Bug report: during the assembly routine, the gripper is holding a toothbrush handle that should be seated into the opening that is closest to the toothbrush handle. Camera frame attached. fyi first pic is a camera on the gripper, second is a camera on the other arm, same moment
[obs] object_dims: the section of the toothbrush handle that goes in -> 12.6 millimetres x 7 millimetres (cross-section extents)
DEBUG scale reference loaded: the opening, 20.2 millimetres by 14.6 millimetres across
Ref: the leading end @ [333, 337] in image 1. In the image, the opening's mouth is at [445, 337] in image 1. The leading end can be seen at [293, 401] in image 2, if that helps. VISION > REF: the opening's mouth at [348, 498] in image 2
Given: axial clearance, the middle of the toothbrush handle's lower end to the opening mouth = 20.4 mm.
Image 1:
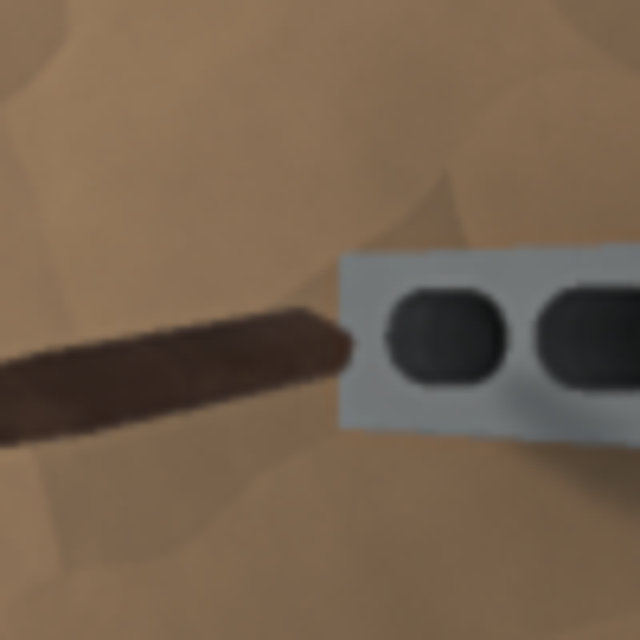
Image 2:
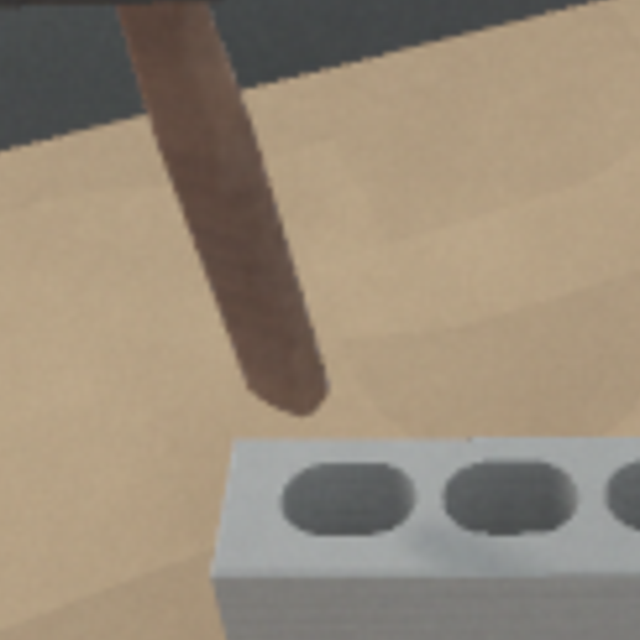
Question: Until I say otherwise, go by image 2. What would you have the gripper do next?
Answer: Tilt the toothbrush handle's back end 6° right and 6° away from the camera, pivoting on its leading end. Turn it 28° counterclockwise, as seen from its back end. Shift the toothbrush handle 5.8 mm right. Then push it straight in.

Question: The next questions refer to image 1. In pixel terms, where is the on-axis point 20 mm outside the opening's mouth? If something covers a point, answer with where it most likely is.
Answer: [371, 338]

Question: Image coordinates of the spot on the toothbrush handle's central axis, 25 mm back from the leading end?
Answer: [209, 363]

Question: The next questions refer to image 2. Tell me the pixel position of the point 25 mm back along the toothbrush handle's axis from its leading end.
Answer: [252, 279]

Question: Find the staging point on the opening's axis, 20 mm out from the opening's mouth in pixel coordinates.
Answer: [336, 403]

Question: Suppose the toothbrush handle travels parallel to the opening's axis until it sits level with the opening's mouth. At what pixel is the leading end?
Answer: [309, 498]

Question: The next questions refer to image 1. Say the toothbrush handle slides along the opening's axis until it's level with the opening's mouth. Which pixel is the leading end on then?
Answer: [409, 336]

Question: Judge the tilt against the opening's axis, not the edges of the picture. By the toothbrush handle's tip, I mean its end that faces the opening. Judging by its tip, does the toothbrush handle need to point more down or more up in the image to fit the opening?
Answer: down

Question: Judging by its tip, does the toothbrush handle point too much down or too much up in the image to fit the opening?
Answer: up
